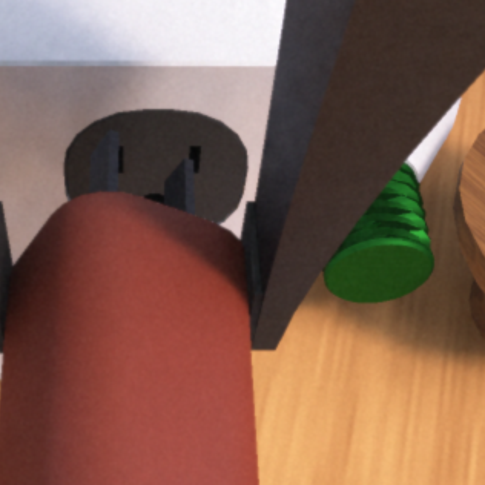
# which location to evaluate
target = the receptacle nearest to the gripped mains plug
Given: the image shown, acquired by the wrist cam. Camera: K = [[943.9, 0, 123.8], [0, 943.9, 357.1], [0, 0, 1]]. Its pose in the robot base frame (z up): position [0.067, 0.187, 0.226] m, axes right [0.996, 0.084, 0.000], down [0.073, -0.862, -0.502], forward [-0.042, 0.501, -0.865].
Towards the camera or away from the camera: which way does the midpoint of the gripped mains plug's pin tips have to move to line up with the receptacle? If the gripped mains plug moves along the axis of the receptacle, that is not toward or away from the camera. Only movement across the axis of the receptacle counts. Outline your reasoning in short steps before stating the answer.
Tip at [126, 175], receptacle at [155, 180]
Gap along the axis ≈ 9.2 mm
Pushed straight in, it lands at [126, 131]
Its miss has a component of 49.6 px towards the camera
Scale that way ≈ 4.15 px/mm
Offset = 49.6 / 4.15 = 12.0 mm
Answer: Away
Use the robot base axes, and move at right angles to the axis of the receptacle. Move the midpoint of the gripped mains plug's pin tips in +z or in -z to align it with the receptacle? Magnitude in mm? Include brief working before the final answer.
Move right ≈ 4.7 mm, along [1.00, 0.08, 0.02]
Move away from the camera ≈ 12.0 mm, along [0.02, 0.00, -1.00]
z: 4.7 × 0.02 + 12.0 × -1.0 = -11.9 mm
Answer: 11.9 mm -z
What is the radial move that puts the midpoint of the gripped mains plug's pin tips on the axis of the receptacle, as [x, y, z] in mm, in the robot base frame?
[5.0, 0.4, -11.8]
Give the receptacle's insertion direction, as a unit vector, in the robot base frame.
[-0.08, 1.00, 0.00]
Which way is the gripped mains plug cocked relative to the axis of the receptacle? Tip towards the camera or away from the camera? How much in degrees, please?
1° towards
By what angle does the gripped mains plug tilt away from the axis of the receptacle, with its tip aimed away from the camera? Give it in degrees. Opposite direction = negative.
-1
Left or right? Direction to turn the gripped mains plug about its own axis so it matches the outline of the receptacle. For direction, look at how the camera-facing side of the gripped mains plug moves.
Left
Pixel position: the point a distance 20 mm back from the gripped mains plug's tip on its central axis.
[124, 283]
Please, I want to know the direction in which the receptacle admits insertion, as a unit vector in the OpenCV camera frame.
[0.00, -0.86, 0.50]
